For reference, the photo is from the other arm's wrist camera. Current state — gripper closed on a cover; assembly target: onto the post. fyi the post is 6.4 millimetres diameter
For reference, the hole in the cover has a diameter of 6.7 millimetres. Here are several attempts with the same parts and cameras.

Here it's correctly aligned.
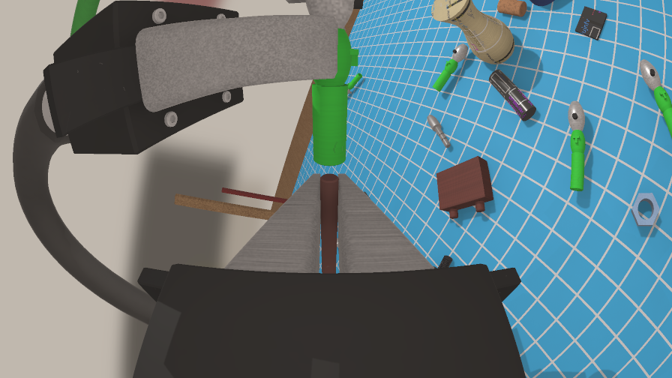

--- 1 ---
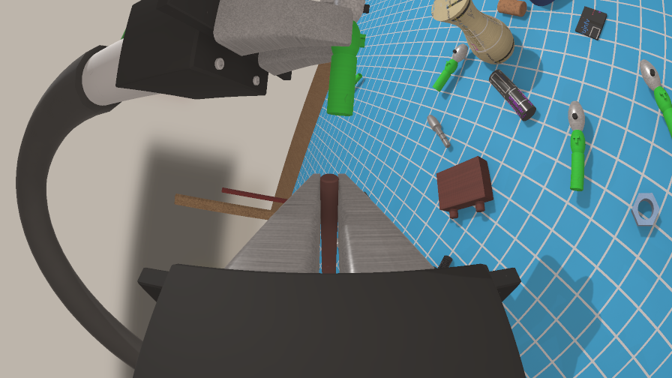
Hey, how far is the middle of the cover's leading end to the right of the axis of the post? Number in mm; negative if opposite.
3.4
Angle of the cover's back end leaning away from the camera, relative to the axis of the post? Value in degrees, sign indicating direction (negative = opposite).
19
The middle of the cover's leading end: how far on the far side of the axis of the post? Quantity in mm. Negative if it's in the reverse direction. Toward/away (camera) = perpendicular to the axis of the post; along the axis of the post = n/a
24.2
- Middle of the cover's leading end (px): (339, 114)

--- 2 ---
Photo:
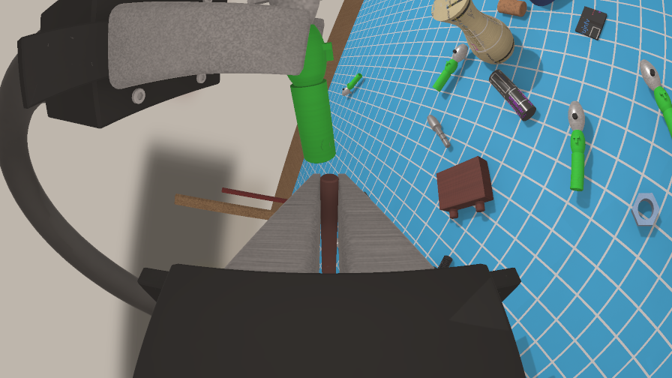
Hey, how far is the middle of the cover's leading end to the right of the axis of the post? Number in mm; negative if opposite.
-3.1
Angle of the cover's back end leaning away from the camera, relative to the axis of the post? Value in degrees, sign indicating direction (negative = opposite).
-7
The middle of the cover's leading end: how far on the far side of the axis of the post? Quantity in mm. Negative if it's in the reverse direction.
0.7
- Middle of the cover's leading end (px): (320, 155)

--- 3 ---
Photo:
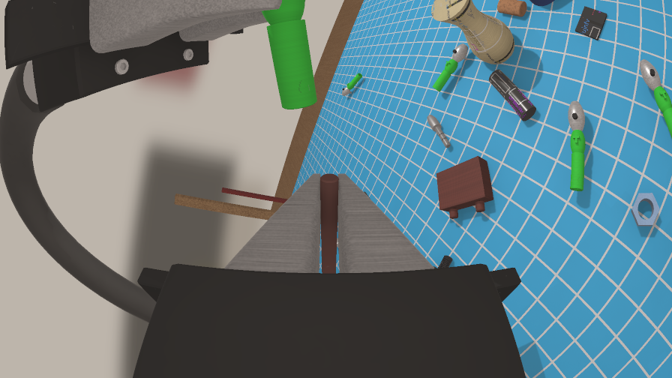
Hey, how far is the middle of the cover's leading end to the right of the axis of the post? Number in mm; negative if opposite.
-9.0
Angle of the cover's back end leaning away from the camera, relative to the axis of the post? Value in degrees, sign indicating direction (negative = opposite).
-4
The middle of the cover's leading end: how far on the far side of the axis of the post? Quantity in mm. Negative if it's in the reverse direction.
-1.0
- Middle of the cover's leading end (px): (299, 104)

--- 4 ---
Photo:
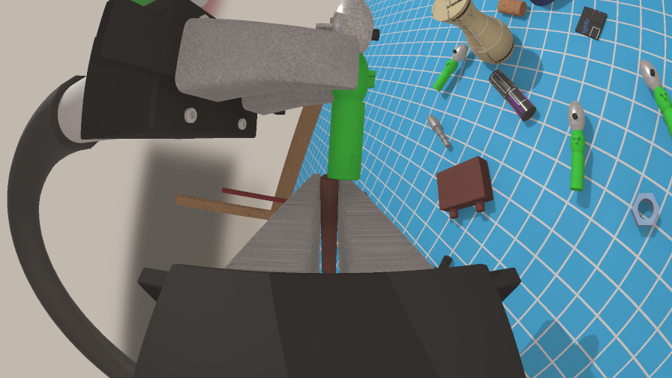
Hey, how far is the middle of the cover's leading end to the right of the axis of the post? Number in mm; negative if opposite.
4.7
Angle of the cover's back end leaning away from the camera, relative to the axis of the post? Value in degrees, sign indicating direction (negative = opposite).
22
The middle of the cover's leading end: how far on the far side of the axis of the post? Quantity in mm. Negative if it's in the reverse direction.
-4.5
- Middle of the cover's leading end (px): (343, 178)

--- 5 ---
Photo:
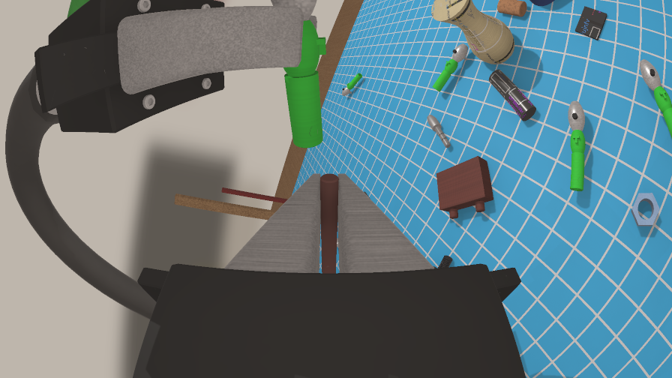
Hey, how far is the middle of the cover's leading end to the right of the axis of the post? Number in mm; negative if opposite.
-7.2
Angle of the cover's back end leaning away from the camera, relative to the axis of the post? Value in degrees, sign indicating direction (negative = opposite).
-10
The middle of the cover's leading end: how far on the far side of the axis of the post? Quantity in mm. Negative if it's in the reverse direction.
8.8
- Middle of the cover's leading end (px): (308, 140)

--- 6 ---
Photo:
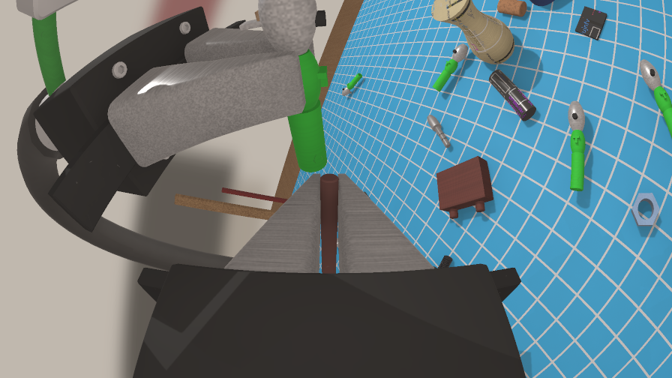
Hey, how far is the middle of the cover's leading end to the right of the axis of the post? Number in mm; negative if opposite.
-5.8
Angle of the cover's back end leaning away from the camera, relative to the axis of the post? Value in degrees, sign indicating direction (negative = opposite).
-20
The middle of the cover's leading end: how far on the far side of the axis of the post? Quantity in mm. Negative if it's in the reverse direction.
7.4
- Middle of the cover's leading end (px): (312, 162)

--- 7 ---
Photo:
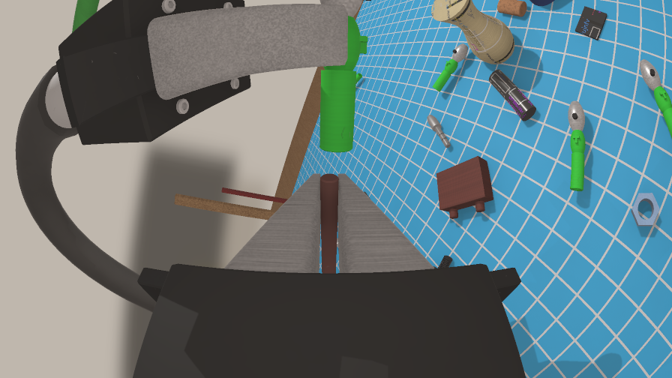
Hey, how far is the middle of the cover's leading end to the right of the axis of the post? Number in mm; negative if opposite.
2.1
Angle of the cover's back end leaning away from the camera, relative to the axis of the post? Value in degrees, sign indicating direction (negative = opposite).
6
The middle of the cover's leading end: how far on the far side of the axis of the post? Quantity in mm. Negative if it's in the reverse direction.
-0.4
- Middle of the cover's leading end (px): (336, 148)
